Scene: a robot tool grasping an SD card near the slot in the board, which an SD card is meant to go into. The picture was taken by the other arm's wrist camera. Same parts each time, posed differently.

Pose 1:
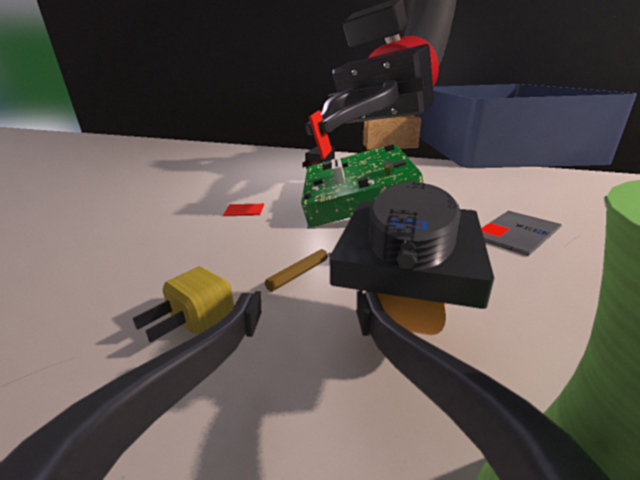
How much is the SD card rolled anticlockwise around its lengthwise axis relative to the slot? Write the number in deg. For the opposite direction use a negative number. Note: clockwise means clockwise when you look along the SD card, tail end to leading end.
-15
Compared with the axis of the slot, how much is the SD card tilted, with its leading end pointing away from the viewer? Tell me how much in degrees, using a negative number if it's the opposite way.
-1
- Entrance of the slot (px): (336, 163)
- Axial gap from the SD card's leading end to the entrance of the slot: 11 mm

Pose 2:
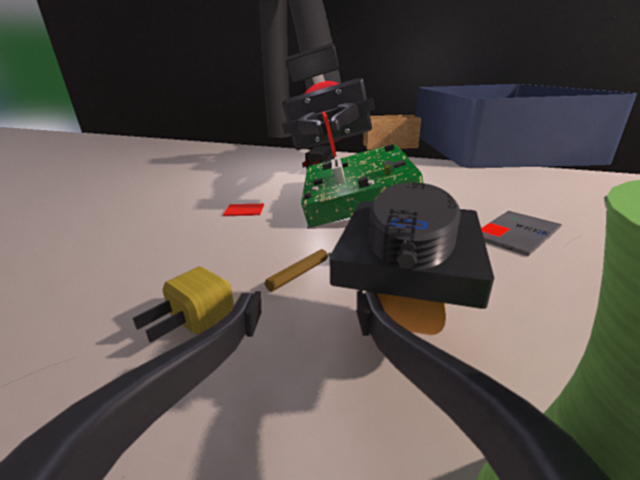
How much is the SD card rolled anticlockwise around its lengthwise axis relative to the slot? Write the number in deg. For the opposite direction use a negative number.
4
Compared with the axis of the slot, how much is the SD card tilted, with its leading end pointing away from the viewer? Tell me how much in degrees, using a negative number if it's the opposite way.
3
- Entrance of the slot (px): (336, 163)
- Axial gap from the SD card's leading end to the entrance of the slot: 8 mm

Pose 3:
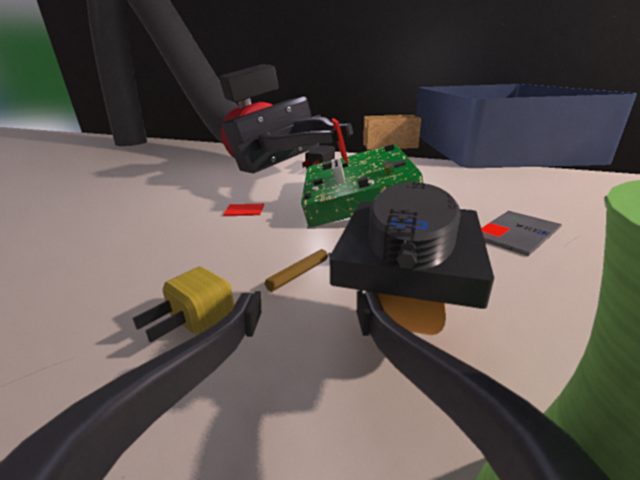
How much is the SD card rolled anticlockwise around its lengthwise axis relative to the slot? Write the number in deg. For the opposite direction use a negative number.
7
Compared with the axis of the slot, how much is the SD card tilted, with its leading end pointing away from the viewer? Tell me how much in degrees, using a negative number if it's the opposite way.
0
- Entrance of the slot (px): (336, 163)
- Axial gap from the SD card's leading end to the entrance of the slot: 2 mm

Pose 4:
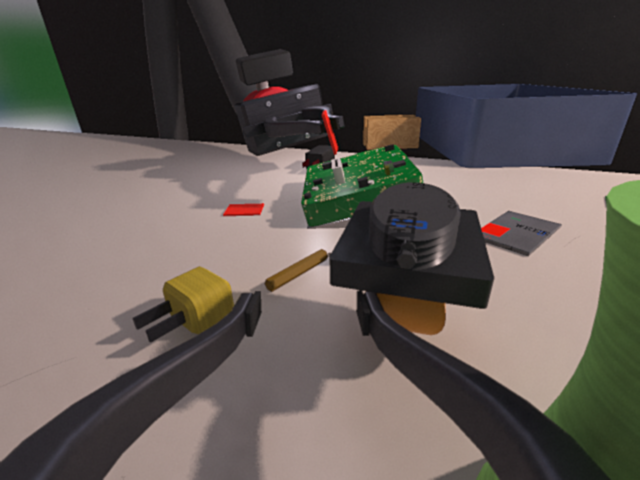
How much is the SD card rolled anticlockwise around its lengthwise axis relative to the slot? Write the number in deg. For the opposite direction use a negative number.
-4
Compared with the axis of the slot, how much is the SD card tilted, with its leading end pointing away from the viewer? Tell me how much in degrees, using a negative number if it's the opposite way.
0
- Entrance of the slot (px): (336, 163)
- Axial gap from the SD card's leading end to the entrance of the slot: 9 mm

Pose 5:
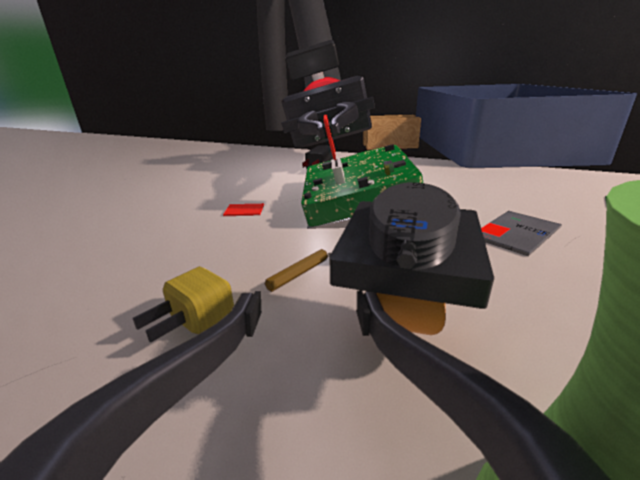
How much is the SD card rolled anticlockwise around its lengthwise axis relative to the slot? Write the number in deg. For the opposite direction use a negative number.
0
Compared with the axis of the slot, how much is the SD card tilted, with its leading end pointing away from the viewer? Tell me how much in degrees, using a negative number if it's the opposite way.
0
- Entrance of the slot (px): (336, 163)
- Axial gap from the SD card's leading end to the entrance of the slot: 5 mm

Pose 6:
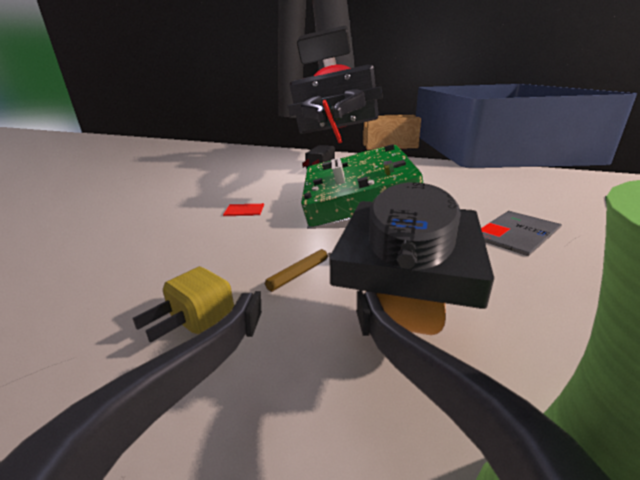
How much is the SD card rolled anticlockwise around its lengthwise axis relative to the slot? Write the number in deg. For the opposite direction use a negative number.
0
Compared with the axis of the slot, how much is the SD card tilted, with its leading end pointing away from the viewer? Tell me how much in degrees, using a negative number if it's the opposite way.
0
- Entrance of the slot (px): (336, 163)
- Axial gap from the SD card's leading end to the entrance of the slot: 17 mm

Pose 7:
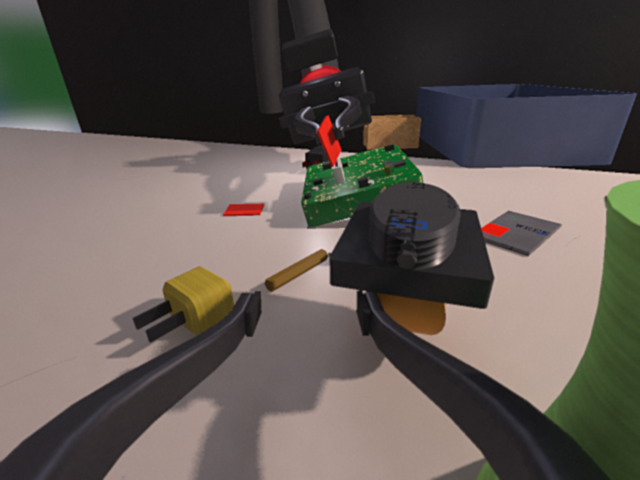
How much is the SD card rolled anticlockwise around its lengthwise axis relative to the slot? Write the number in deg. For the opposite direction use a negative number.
-23
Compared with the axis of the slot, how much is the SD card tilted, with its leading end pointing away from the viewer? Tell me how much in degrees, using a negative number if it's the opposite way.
13
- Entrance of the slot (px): (336, 163)
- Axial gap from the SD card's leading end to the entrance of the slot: 4 mm

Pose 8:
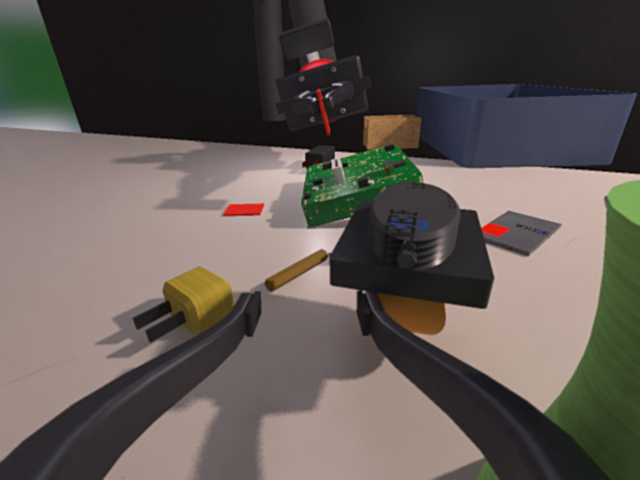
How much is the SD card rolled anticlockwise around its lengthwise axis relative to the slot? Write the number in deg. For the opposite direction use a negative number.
0
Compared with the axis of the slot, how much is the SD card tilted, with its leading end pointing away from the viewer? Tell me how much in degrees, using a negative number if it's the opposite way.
0
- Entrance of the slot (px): (336, 163)
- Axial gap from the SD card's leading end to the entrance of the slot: 26 mm
